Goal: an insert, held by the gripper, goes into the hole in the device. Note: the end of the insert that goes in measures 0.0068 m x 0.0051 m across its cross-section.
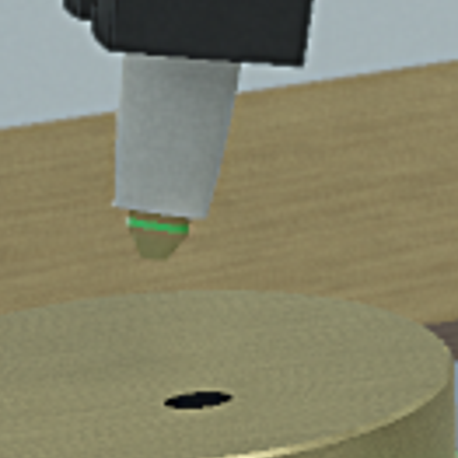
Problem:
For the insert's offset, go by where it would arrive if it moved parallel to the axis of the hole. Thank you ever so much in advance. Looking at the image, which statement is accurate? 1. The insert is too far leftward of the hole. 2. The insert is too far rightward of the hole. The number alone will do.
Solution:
1

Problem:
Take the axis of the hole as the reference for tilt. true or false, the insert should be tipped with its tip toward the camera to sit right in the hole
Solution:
false

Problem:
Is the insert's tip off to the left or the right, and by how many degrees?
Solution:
The left, 11°
